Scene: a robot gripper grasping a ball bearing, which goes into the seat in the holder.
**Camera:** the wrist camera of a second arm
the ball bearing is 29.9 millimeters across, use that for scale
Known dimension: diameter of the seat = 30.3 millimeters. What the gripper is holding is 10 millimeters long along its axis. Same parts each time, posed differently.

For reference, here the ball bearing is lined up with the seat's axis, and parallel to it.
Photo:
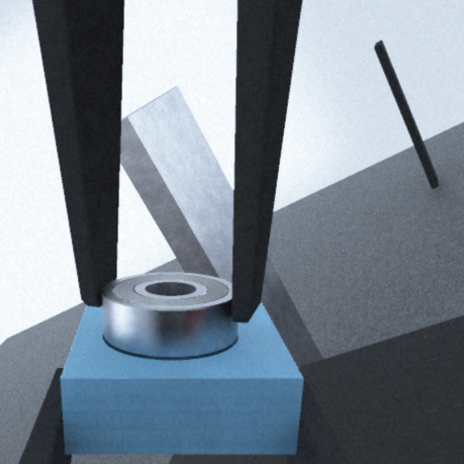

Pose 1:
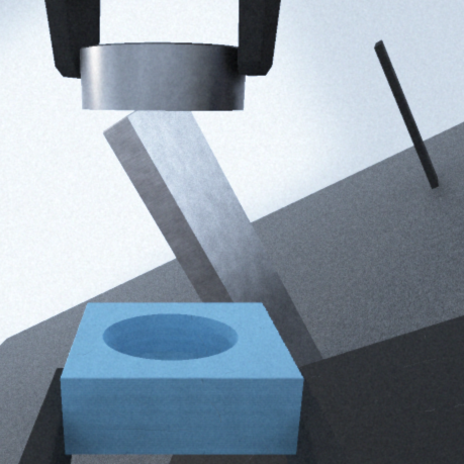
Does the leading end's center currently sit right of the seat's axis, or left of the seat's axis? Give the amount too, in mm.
left, 1.8 mm
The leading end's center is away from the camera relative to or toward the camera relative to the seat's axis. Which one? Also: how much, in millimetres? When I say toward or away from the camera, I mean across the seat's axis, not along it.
toward, 6.2 mm
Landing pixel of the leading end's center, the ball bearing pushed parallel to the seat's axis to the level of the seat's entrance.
[161, 344]

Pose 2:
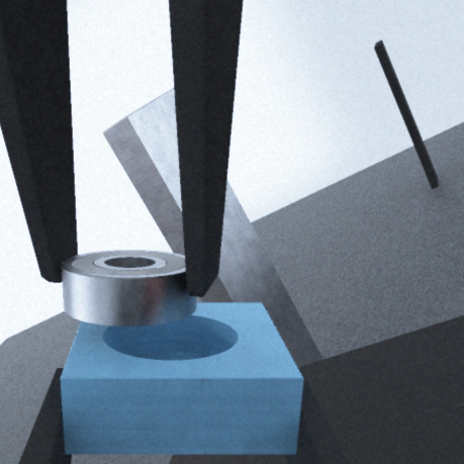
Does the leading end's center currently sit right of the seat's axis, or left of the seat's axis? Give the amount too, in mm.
left, 9.0 mm
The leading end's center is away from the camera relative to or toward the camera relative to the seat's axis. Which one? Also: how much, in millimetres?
away, 3.1 mm
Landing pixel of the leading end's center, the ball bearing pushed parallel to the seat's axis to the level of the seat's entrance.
[130, 330]

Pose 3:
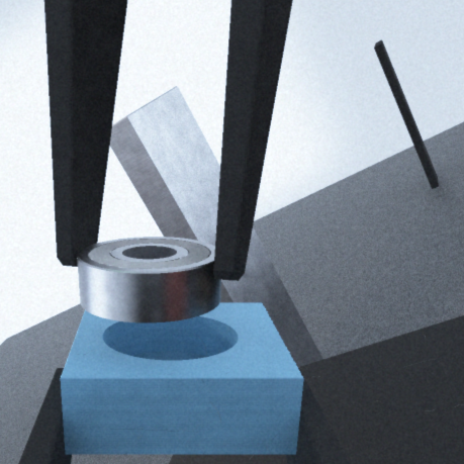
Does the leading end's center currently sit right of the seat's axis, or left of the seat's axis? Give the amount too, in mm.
left, 4.4 mm
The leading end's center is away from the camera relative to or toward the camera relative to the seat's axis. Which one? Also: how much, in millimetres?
toward, 3.6 mm
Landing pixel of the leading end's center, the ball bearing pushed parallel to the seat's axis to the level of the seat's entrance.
[150, 340]
